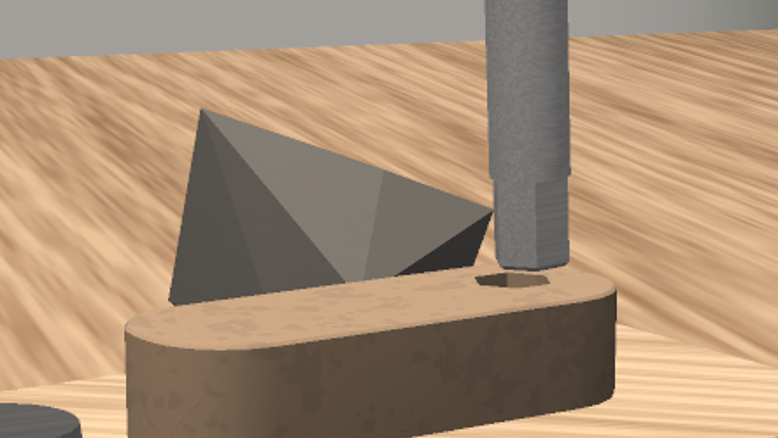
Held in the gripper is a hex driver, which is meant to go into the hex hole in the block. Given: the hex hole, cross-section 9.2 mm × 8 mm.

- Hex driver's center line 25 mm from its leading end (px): (526, 38)
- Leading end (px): (532, 264)

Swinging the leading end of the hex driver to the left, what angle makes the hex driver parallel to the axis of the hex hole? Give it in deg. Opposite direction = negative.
2
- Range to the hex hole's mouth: 29.2 cm
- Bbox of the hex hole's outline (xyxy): [475, 272, 550, 288]
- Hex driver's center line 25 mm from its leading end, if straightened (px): (535, 37)
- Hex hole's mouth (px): (512, 280)

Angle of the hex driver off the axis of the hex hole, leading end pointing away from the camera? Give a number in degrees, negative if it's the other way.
2
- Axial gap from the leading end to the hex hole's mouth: 1.6 mm
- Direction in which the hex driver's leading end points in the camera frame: [0.05, 0.95, 0.30]
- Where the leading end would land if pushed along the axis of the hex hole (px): (531, 277)
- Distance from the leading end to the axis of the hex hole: 2.6 mm
